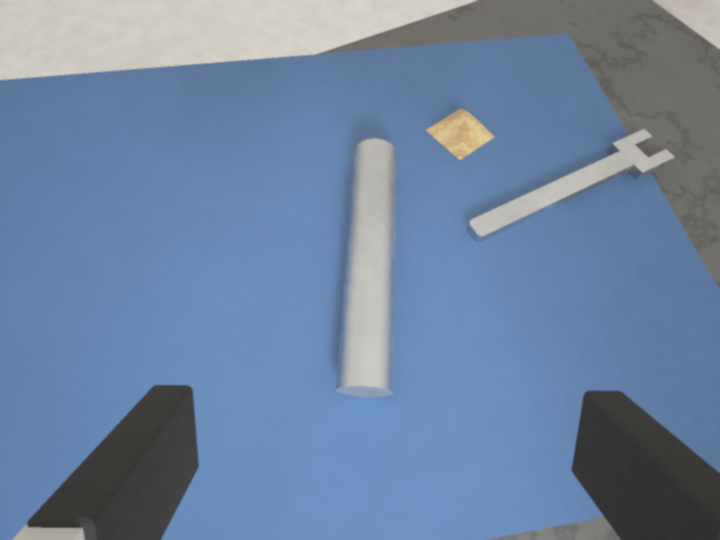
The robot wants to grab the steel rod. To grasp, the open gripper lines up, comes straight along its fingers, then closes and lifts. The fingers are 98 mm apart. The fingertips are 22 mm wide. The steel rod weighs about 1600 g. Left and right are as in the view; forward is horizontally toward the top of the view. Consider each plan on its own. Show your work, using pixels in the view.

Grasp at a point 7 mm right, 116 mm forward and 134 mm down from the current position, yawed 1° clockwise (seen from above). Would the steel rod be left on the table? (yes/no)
Open fingertips: [302, 263] and [448, 267]
Their height above the table: 41 mm
Way in: clear.
The fingers overlap it by 2 mm from their tips.
They meet a corner or a slope.
That's too steep for friction to hold.
Answer: yes

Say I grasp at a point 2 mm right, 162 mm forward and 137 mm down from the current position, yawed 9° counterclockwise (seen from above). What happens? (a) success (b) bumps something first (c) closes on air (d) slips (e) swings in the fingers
Open fingertips: [301, 219] and [434, 203]
Their height above the table: 39 mm
Way in: clear.
The fingers overlap it by 6 mm from their tips.
They meet a corner or a slope.
That's too steep for friction to hold.
Answer: d
